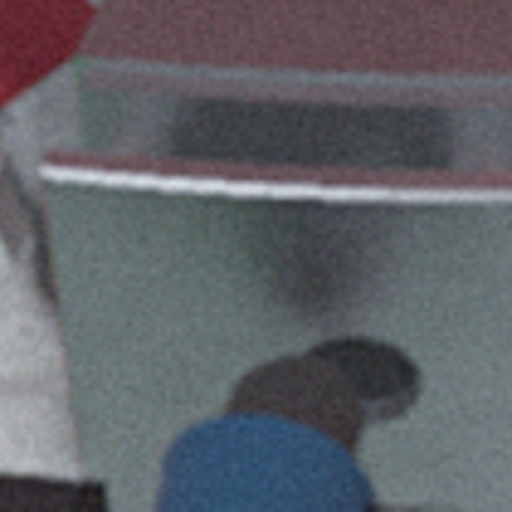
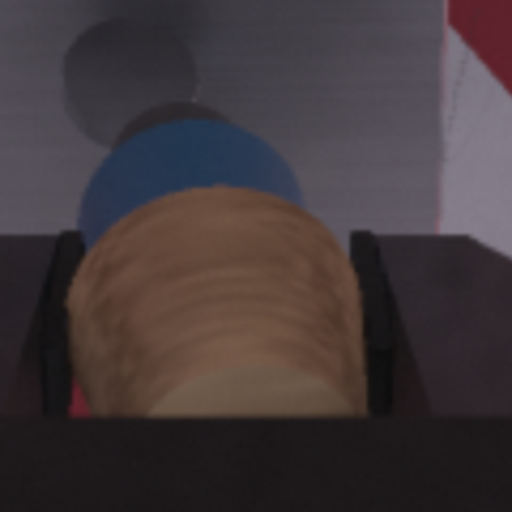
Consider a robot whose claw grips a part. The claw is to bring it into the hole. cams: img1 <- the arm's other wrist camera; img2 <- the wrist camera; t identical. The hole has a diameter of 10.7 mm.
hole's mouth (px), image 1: (357, 382)
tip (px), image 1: (305, 388)
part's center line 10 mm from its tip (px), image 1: (277, 466)
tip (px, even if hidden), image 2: (175, 152)
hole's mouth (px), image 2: (128, 85)
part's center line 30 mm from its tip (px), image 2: (219, 345)
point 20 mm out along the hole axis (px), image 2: (113, 171)
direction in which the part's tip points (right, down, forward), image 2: [-0.11, -0.45, 0.89]
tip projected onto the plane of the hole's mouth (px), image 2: (176, 131)
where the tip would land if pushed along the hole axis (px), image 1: (311, 348)
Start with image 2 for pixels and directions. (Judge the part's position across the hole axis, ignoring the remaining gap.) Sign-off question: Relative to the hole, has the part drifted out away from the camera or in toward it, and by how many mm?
Out away from the camera, 3 mm
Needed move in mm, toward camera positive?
3 mm
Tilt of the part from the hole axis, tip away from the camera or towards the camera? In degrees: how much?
towards, 3°
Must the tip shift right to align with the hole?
no
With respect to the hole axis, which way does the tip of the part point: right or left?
left
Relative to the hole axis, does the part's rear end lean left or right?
right
